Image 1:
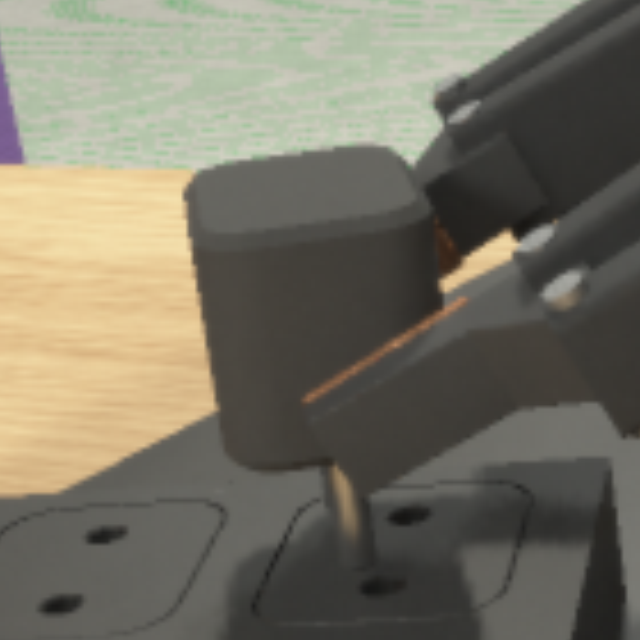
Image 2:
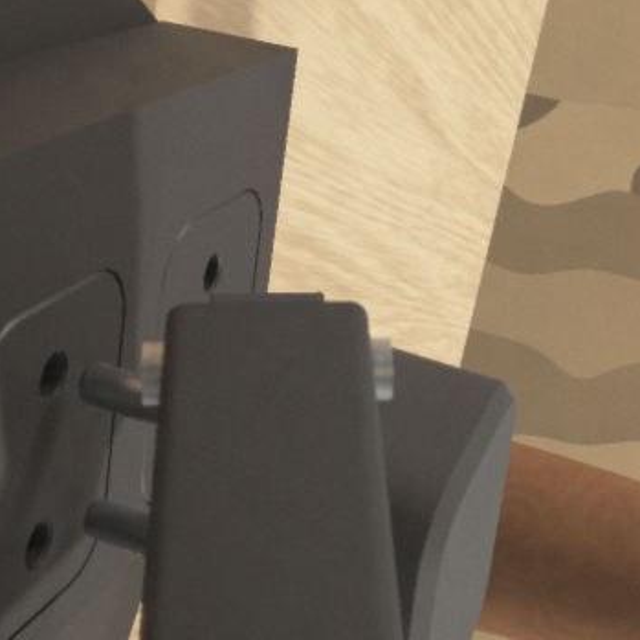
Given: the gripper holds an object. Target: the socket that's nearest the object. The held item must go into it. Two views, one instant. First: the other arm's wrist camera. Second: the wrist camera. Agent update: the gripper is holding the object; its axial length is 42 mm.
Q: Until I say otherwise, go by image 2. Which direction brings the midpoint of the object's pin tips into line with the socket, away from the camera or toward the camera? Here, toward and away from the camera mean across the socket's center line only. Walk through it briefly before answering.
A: Image 2: tip at (89, 450), socket at (46, 461)
Image 1: tip at (351, 535), socket at (396, 549)
Let g be the gap along the axis, d the offset away from image 2's camera, and s the offset downward in image 2
s ≈ -2.4 mm
In image 2 it looks 3.8 mm out along the axis: 0.91 g + 0.42 d = 3.8
In image 1 it looks -5.0 mm across the axis (right is positive): -0.73 d + 0.68 s = -5.0
Solving: g = 2.0 mm, d = 4.6 mm
Answer: Toward
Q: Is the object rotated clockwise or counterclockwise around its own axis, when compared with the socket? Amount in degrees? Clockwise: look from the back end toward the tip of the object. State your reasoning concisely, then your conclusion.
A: Across its tip, its midline runs from (78, 462) to (99, 438)
Matched to the socket, that would run from (78, 457) to (98, 442)
So it's rolled about 16° counterclockwise
Answer: Counterclockwise, 16 degrees
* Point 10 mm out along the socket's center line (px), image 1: (384, 472)
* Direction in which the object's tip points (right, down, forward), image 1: [0.10, 0.91, 0.40]
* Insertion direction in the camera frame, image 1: [0.12, 0.89, 0.44]
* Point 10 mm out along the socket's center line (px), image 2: (133, 487)
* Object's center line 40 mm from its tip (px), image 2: (442, 573)
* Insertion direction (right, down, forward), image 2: [-0.94, -0.22, 0.25]
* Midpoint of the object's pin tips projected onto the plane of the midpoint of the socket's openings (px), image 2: (71, 445)
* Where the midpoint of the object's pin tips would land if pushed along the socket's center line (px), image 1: (354, 551)
